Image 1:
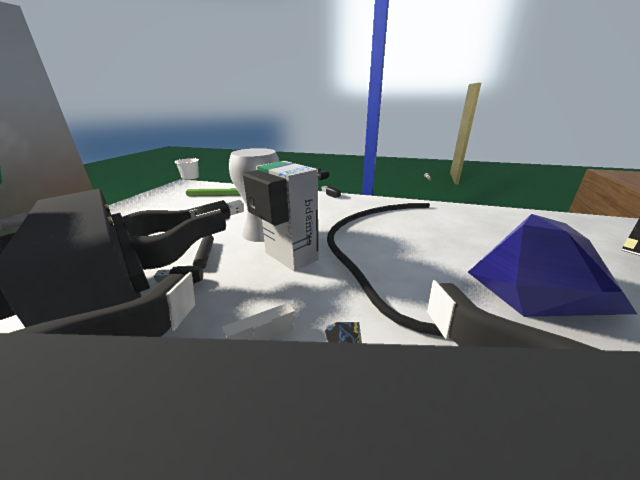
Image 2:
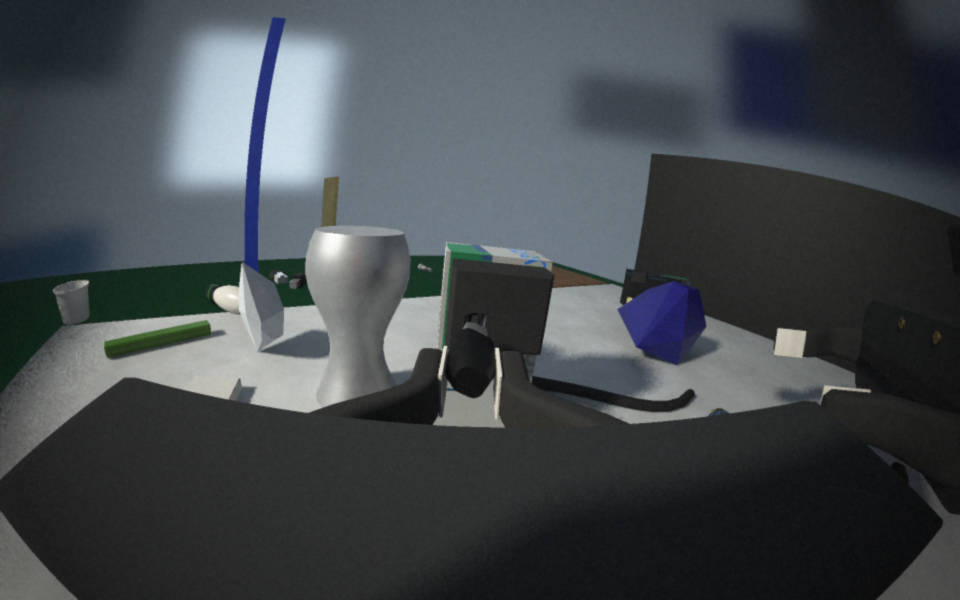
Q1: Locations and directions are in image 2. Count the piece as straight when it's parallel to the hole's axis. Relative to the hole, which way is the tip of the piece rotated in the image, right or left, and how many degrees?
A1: Right, 5 degrees
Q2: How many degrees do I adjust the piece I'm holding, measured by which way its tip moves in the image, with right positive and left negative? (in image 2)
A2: -5°
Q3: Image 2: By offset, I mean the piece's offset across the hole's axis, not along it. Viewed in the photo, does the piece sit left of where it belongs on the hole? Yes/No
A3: Yes
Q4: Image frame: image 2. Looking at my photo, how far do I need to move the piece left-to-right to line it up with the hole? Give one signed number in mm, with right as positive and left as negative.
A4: +1.5 mm
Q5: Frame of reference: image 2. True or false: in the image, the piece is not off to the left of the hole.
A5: False
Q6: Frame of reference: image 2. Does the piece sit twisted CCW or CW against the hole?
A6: It sits twisted 23° CW.
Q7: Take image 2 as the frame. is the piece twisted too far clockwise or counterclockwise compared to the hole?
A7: clockwise
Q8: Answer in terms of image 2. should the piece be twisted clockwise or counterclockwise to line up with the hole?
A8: counterclockwise
